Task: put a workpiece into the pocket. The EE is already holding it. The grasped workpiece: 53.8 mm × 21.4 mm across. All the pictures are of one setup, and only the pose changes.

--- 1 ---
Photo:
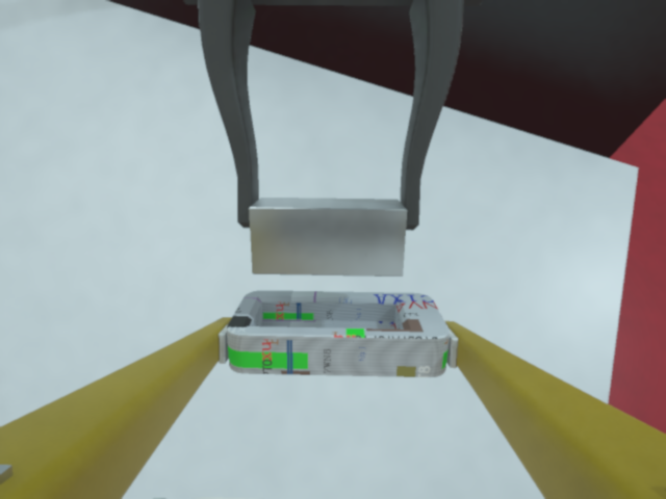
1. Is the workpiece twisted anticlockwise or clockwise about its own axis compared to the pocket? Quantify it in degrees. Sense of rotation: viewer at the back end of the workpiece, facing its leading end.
0.0 deg
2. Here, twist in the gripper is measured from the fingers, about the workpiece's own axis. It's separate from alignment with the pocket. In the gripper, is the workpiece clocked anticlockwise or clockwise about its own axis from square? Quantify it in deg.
0.0 deg
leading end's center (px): [328, 266]
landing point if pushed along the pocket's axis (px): [327, 310]

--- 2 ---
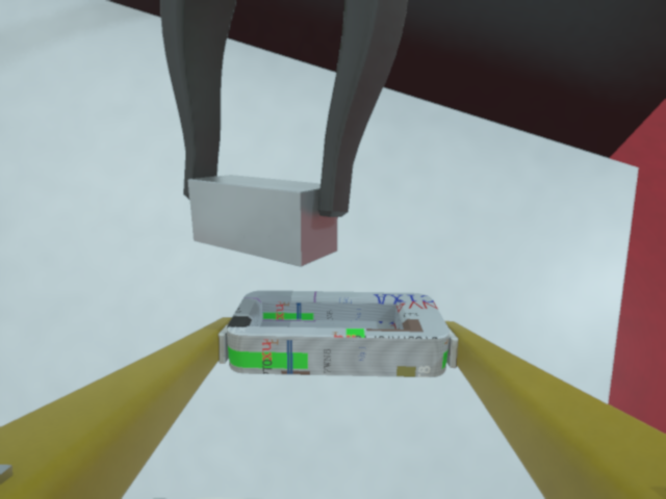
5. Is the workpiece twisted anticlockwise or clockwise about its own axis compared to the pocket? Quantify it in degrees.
32.8 deg clockwise
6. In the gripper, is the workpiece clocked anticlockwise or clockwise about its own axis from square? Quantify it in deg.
5.8 deg clockwise
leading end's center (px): [262, 246]
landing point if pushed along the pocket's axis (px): [265, 309]

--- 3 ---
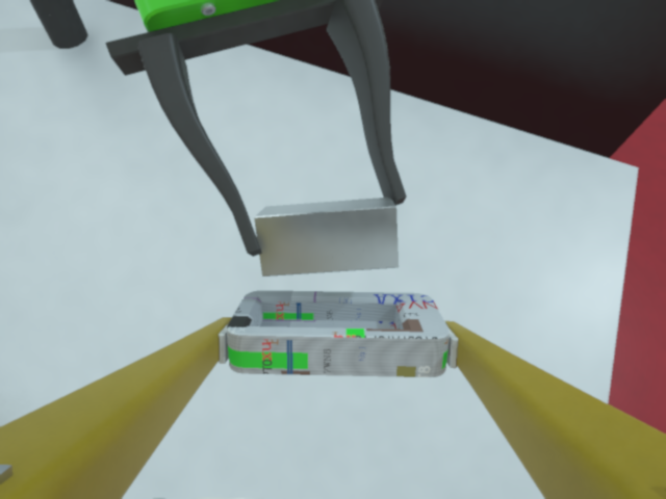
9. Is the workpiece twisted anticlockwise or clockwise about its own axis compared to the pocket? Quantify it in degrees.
0.7 deg clockwise
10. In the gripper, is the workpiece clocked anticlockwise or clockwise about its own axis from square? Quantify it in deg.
17.6 deg clockwise
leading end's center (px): [330, 263]
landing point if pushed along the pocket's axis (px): [330, 296]
